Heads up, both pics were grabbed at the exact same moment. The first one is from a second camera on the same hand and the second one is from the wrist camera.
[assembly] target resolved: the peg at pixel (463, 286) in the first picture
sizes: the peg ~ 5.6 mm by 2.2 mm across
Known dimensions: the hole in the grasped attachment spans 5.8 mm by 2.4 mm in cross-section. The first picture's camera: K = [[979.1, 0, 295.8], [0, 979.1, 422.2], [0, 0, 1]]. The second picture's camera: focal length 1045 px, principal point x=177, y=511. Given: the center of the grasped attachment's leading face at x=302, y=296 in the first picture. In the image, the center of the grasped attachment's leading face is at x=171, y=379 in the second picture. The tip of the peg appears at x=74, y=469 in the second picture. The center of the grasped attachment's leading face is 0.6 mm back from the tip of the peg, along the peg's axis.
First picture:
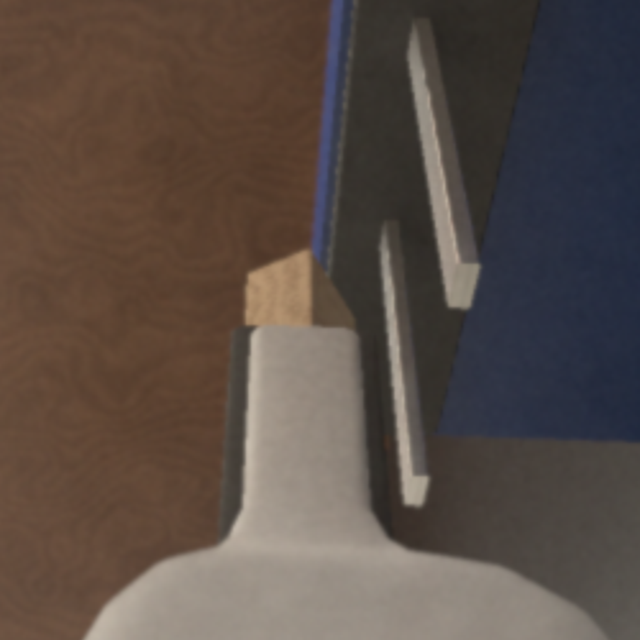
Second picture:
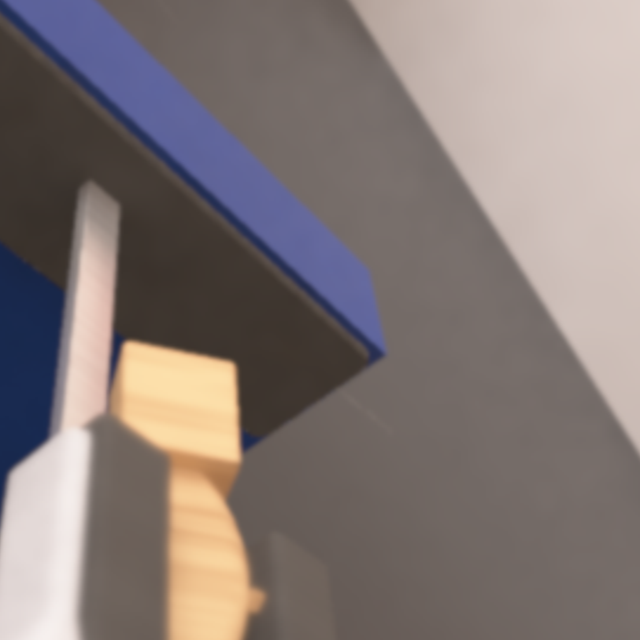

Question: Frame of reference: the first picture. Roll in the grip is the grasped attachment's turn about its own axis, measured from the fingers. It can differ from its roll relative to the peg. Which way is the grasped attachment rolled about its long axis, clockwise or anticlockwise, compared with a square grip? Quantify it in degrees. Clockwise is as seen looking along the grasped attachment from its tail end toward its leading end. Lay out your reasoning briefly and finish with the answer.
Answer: Across its leading end, its midline runs from x=271, y=308 to x=334, y=284
Square in the fingers, that would run from x=267, y=295 to x=337, y=298
So it's rolled about 30° anticlockwise
Final answer: anticlockwise, 30 deg

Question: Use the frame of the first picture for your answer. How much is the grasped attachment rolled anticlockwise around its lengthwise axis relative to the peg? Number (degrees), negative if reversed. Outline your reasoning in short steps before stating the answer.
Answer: Across its leading end, its midline runs from x=271, y=308 to x=334, y=284
Matched to the peg, that would run from x=267, y=295 to x=337, y=298
So it's rolled about 30° anticlockwise
Final answer: 30
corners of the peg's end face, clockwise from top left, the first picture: x=457, y=262, x=480, y=263, x=469, y=308, x=447, y=307
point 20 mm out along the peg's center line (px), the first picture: x=491, y=438
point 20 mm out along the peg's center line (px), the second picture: x=59, y=630
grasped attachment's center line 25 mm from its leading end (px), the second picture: x=170, y=593
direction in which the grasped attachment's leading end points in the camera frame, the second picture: [0.00, -0.74, 0.68]
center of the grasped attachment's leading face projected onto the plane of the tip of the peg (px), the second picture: x=171, y=375
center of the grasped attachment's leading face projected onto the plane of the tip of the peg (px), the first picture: x=302, y=293
